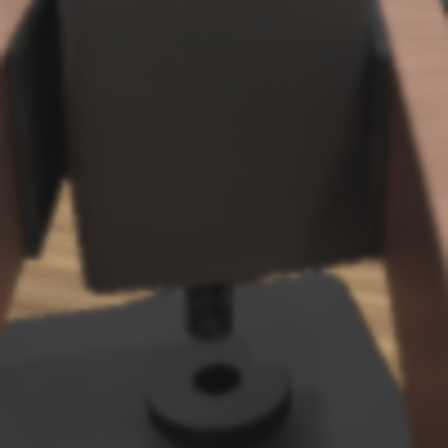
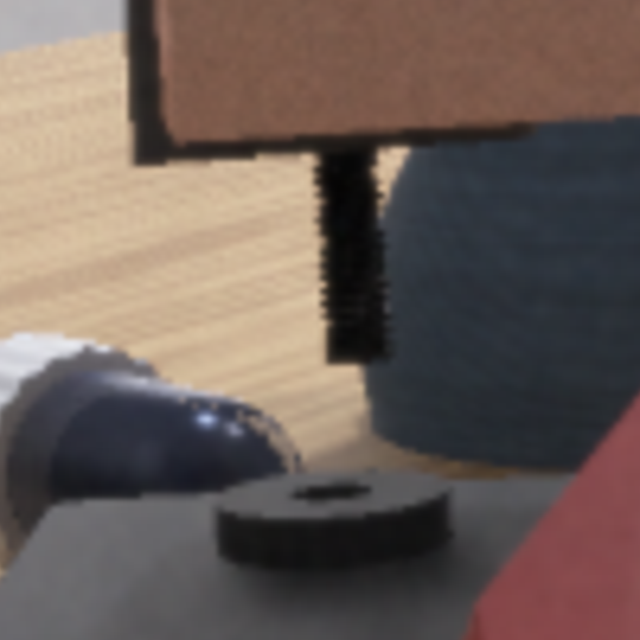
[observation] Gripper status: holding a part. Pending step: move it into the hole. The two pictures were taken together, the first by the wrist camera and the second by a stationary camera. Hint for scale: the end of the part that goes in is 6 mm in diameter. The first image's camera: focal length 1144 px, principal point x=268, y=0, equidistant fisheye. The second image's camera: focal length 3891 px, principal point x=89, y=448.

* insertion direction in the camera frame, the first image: [0.05, 0.93, 0.36]
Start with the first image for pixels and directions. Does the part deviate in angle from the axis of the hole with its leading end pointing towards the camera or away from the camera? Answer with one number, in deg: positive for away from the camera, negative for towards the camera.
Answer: -1
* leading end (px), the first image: x=210, y=329
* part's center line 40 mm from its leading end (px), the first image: x=201, y=27
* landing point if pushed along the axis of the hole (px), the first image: x=216, y=394
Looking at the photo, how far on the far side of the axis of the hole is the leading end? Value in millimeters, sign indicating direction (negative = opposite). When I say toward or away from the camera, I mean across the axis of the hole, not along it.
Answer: -3.1
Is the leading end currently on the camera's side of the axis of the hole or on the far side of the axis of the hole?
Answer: camera's side
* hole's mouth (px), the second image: x=331, y=492
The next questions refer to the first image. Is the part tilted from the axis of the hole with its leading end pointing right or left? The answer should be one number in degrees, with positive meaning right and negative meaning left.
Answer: -3
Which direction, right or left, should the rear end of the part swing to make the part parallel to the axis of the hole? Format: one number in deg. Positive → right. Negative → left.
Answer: -3
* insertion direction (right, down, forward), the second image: [0.08, 0.98, 0.18]
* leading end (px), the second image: x=359, y=360
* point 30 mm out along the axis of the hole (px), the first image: x=197, y=183
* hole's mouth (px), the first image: x=217, y=379
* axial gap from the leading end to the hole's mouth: 10.7 mm
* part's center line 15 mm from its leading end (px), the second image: x=346, y=173
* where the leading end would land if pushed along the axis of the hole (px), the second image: x=368, y=492
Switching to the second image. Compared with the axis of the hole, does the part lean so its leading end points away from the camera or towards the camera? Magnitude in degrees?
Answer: towards, 3 deg
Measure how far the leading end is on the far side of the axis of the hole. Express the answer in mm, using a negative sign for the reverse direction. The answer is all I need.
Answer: -0.8
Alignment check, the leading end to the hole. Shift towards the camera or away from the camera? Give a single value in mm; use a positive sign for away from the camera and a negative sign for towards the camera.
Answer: +0.8
